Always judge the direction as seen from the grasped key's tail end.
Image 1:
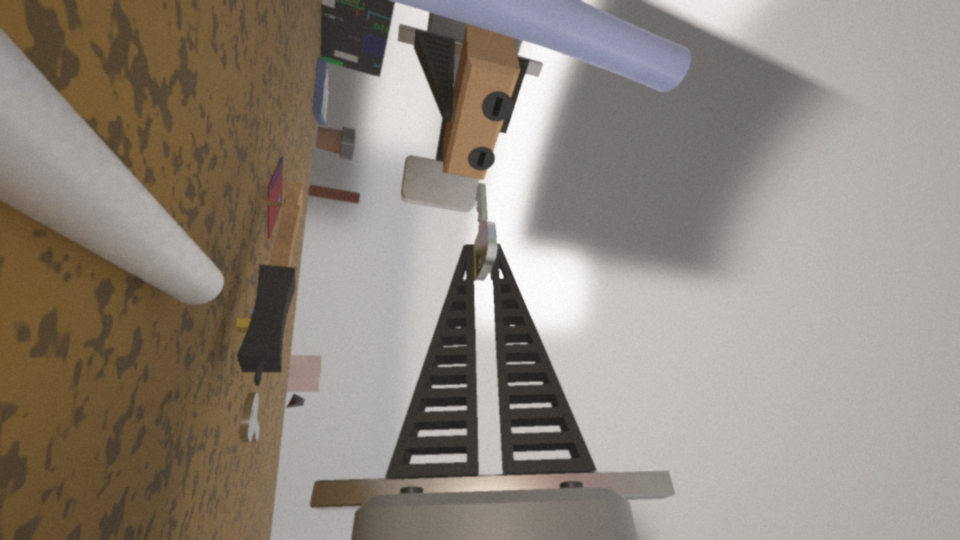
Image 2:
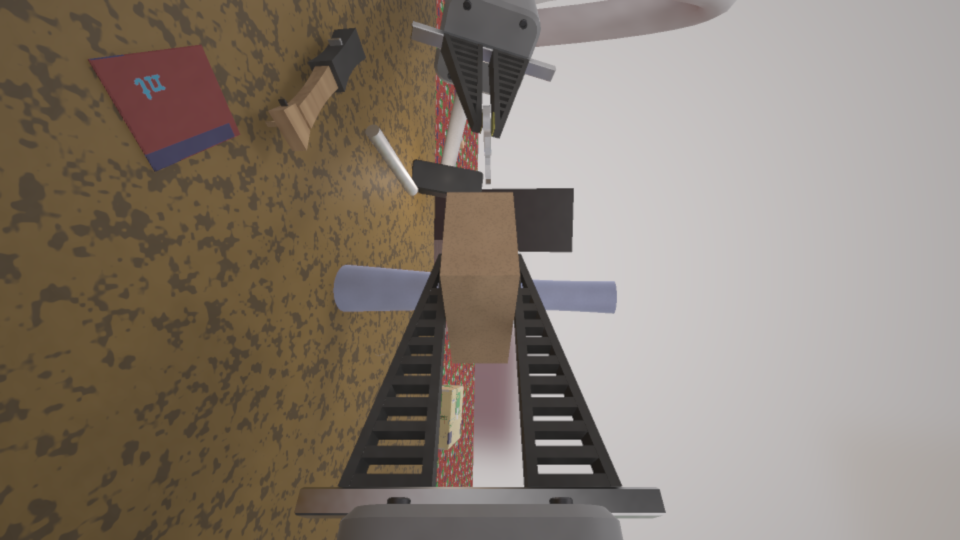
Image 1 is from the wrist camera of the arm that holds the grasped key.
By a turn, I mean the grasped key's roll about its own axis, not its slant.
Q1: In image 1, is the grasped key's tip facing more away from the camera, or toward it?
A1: Away
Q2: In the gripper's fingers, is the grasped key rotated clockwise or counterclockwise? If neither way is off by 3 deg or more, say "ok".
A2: Clockwise
